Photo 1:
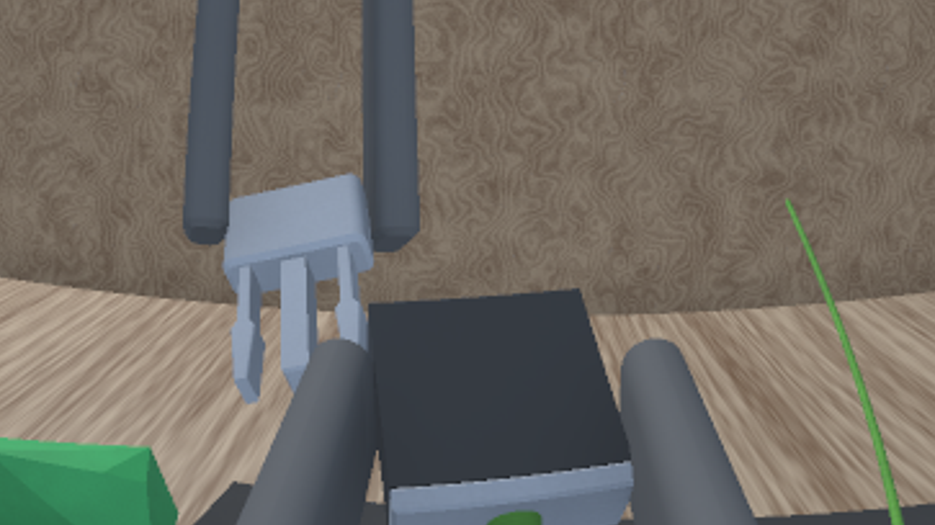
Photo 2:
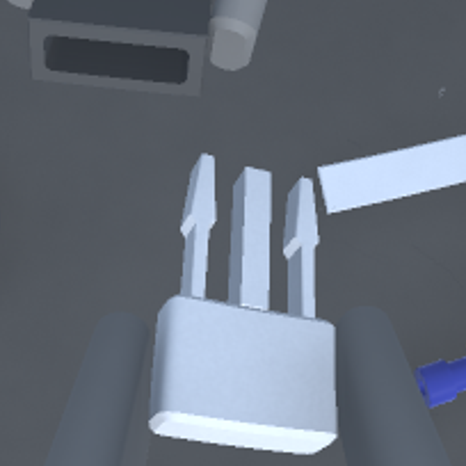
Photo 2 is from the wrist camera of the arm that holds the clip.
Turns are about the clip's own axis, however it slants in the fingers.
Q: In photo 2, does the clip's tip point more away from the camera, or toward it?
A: away
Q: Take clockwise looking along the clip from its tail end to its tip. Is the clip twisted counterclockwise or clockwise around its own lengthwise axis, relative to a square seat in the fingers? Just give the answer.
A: clockwise
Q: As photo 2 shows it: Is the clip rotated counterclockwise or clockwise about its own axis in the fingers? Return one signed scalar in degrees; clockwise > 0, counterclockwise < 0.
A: 21
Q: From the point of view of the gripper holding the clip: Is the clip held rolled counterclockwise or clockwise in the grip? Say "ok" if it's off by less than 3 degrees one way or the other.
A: clockwise
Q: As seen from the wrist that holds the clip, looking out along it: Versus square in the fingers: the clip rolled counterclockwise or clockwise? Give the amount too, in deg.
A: 21 degrees clockwise
